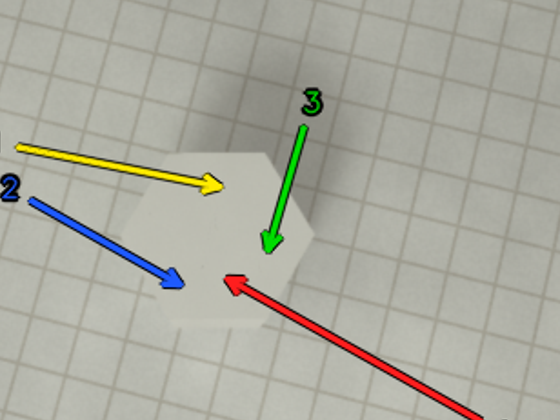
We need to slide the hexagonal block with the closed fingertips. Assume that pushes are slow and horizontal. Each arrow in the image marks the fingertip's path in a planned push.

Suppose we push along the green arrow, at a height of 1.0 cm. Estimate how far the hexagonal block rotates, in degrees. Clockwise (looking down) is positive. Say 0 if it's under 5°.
22

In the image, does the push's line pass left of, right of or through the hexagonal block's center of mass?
Right of it
